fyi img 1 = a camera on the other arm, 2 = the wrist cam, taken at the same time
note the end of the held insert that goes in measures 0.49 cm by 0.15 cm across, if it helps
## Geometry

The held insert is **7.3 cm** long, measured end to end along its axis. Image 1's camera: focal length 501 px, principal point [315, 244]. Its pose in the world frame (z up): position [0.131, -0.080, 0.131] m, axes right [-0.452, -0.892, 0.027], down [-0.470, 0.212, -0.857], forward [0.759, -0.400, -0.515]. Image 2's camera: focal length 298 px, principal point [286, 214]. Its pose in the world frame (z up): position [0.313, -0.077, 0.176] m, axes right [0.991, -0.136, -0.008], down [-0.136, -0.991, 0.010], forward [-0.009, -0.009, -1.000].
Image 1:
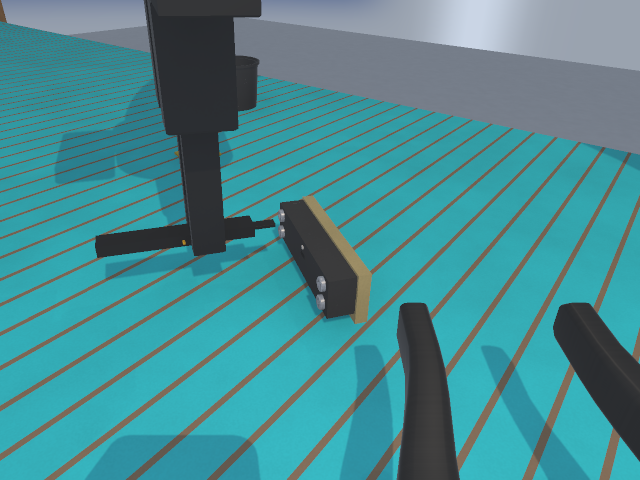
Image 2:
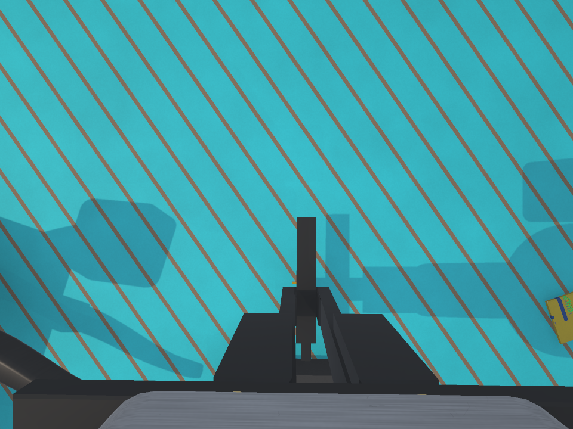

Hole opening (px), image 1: [302, 254]
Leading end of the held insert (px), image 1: [274, 222]
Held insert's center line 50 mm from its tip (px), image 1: [156, 238]
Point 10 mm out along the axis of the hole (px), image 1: [280, 258]
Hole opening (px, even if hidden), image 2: [278, 367]
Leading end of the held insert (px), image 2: [305, 360]
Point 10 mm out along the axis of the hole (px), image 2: [279, 349]
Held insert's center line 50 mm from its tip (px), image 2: [306, 262]
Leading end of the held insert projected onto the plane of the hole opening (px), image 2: [305, 377]
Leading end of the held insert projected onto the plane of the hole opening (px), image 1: [293, 220]
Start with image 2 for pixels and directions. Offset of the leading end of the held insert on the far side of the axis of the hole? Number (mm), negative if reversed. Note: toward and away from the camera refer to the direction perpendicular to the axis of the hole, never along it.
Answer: -9
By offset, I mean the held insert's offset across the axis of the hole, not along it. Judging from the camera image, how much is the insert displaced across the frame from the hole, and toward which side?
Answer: 14 mm toward the right
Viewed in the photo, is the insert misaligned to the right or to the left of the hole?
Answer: Right
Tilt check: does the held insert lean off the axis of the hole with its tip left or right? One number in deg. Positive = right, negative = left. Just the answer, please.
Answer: 0
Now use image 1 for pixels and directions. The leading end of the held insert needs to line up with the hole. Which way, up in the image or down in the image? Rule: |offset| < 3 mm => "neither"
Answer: Down
